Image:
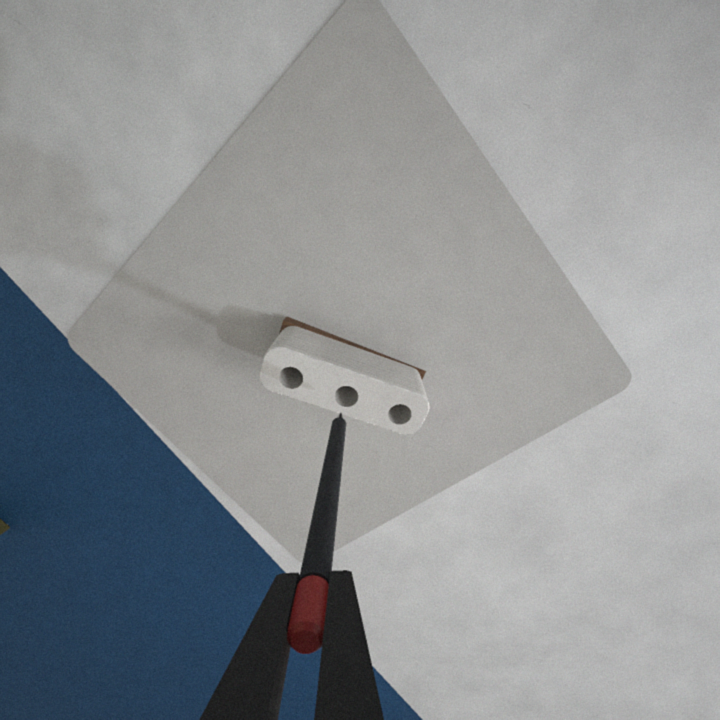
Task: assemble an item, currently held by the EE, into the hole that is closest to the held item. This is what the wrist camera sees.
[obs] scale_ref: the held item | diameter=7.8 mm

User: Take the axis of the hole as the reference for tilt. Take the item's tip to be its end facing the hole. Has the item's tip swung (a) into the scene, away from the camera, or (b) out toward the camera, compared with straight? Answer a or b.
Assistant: a

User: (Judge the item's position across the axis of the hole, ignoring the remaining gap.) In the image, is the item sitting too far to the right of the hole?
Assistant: No
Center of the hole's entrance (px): (346,396)
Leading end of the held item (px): (340,413)
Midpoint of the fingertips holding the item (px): (315,579)
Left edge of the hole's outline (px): (334,395)
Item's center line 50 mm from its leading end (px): (334,451)
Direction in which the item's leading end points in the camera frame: [0.00, -0.19, 0.98]
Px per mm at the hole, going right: 1.6
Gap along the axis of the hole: 22.7 mm
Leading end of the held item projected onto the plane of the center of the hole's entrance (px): (343,394)
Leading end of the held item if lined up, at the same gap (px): (344,415)
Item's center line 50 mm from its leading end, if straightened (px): (332,471)
